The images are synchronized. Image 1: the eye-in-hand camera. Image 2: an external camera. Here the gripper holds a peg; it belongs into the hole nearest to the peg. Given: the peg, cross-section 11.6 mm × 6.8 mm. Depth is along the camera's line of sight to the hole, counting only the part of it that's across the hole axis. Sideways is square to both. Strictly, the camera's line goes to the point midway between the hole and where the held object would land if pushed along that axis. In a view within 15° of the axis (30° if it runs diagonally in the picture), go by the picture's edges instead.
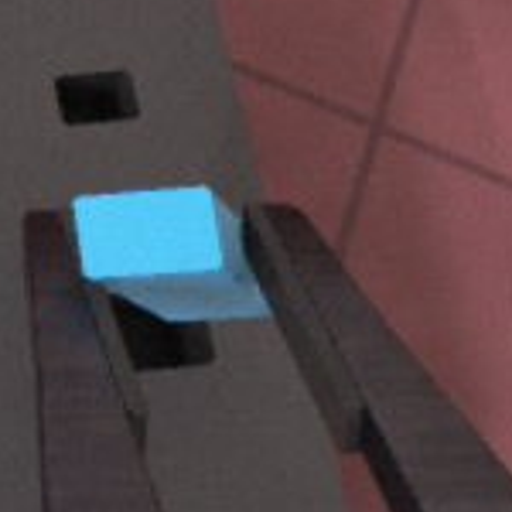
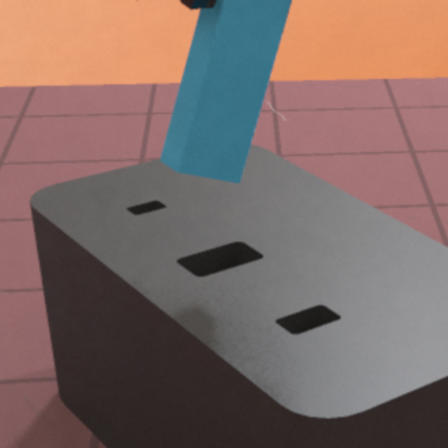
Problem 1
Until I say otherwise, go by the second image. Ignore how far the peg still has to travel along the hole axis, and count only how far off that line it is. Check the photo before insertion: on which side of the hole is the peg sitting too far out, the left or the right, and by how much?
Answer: The left, 2 mm

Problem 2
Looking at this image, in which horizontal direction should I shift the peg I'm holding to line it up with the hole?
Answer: To the right.

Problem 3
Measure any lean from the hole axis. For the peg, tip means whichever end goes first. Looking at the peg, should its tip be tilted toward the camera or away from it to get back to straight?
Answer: away

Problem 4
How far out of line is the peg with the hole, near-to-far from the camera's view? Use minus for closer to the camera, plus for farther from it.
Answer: -4 mm

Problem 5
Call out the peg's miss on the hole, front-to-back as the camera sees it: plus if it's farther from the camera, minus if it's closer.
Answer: -4 mm

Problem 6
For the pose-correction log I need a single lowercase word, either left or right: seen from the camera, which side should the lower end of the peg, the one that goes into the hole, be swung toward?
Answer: right
